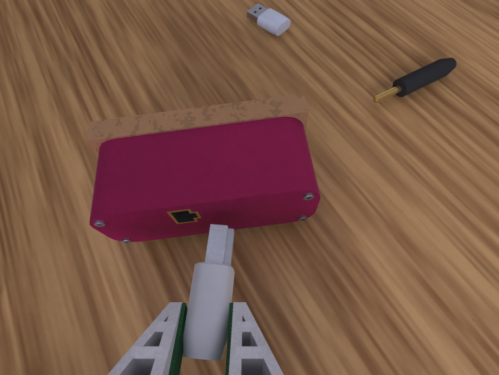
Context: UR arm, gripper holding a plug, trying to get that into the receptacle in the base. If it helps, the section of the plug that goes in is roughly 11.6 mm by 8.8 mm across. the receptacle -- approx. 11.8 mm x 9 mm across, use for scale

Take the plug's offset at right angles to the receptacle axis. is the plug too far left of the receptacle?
no
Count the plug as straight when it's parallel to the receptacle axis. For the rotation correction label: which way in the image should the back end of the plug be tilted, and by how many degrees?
Right, 11°
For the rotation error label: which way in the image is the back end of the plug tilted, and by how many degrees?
Left, 11°
